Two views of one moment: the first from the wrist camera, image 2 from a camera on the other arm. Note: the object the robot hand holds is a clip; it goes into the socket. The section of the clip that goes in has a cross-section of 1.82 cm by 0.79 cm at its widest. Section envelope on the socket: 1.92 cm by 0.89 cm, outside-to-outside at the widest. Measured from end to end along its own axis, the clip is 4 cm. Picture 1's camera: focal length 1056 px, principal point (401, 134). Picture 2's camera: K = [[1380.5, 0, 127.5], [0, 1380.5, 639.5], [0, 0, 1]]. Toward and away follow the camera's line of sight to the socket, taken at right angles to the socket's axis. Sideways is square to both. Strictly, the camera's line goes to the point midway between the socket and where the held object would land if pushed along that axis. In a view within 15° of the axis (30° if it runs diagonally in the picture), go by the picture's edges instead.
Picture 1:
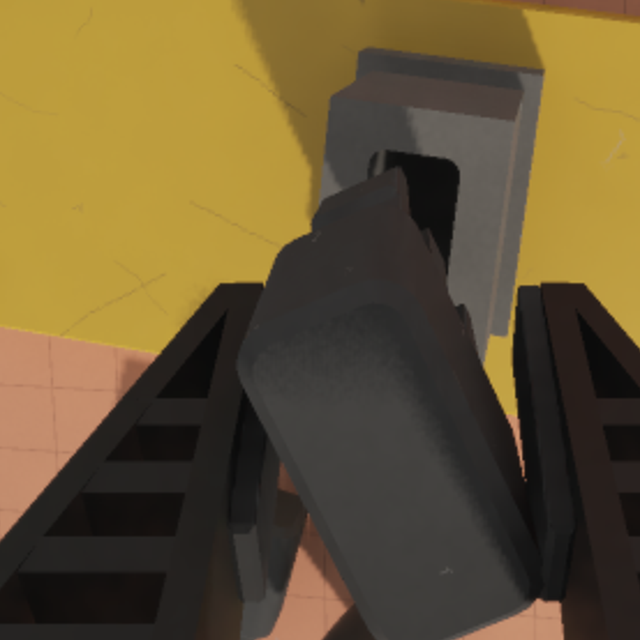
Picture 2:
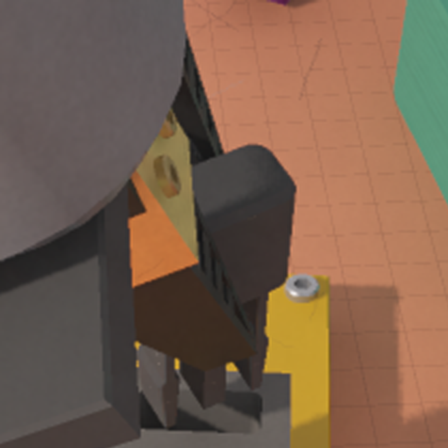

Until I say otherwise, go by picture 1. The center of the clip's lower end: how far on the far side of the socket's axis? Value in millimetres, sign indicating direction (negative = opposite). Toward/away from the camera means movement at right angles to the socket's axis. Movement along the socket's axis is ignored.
0
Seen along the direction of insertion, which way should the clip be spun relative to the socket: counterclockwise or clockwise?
It should be spun clockwise.
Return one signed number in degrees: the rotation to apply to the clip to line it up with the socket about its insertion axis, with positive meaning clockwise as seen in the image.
31
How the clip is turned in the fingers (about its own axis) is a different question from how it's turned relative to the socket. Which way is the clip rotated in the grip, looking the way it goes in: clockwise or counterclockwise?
counterclockwise
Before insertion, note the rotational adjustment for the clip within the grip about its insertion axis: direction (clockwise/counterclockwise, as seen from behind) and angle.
Clockwise, 24°
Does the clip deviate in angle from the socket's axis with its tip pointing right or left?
Left
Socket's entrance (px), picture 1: (404, 249)
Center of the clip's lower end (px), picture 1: (397, 260)
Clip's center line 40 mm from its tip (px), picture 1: (394, 478)
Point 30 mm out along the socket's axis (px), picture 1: (340, 366)
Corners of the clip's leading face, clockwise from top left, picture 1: (321, 199), (399, 165), (471, 319), (394, 352)
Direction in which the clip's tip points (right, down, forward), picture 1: [0.00, -0.19, 0.98]
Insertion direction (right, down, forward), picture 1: [0.15, -0.16, 0.97]
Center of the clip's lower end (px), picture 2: (201, 388)
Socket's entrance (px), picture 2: (199, 410)
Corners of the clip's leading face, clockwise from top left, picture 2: (141, 390), (236, 349), (262, 386), (165, 428)
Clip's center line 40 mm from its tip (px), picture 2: (205, 193)
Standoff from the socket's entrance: 5 mm
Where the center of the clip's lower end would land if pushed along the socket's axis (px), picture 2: (201, 410)
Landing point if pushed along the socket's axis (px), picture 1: (404, 246)
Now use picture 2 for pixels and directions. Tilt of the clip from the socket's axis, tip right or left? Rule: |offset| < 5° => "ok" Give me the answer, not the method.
ok
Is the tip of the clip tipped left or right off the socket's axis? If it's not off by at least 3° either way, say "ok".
ok
